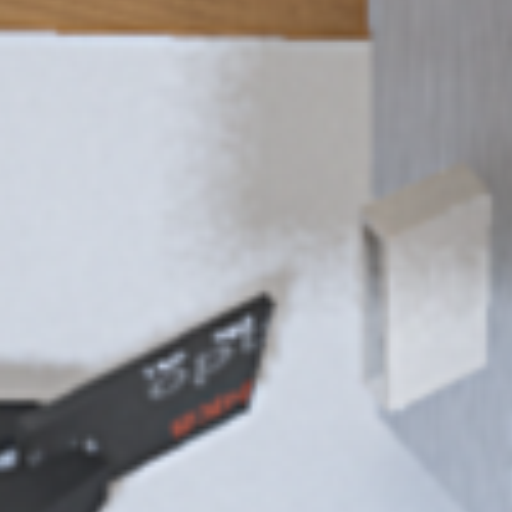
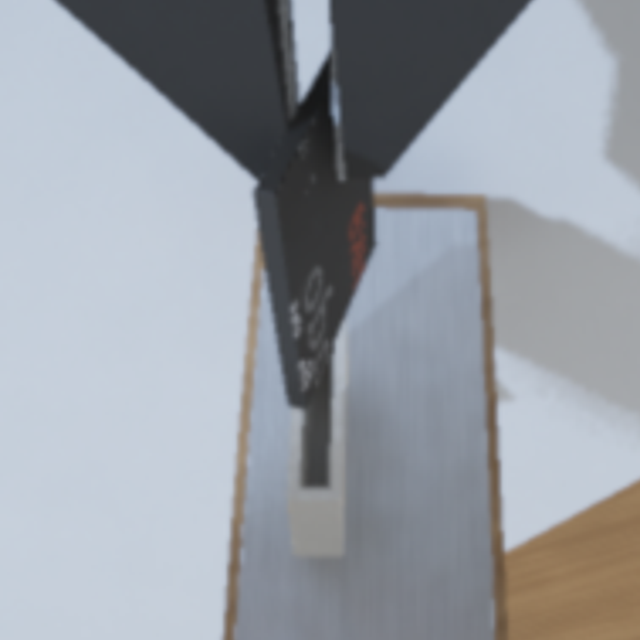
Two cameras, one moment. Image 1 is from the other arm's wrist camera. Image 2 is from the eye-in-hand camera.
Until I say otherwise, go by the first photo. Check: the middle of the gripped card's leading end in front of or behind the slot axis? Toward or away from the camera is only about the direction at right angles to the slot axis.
behind
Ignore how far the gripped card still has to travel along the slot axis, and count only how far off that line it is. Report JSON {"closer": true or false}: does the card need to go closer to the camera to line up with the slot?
{"closer": true}
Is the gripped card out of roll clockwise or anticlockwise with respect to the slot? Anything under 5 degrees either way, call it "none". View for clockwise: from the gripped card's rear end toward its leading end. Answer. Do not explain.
clockwise
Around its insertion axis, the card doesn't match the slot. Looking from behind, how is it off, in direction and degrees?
Clockwise by 17°
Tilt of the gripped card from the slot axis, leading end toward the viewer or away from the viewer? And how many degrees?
away, 2 degrees
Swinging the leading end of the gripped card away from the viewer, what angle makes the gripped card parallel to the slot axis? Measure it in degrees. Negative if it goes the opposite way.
-2
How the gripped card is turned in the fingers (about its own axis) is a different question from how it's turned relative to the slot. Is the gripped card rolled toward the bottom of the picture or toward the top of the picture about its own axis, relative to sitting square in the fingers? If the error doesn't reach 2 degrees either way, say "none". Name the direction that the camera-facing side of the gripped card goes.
down
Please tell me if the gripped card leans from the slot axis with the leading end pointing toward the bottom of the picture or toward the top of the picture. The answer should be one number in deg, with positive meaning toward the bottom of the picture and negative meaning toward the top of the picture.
-2
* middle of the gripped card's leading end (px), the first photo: [258, 352]
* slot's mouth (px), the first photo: [374, 313]
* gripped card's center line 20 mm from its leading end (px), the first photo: [109, 430]
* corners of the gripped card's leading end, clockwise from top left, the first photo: [266, 290], [277, 304], [251, 410], [241, 397]
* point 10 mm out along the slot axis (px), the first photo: [300, 348]
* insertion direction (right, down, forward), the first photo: [0.84, -0.43, 0.33]
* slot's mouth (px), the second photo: [318, 396]
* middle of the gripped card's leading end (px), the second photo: [334, 322]
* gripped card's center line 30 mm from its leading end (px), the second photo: [313, 116]
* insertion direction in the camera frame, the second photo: [-0.03, 0.47, 0.88]
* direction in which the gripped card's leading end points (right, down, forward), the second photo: [0.02, 0.47, 0.88]
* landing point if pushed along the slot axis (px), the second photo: [336, 397]
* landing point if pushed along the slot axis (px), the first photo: [363, 302]
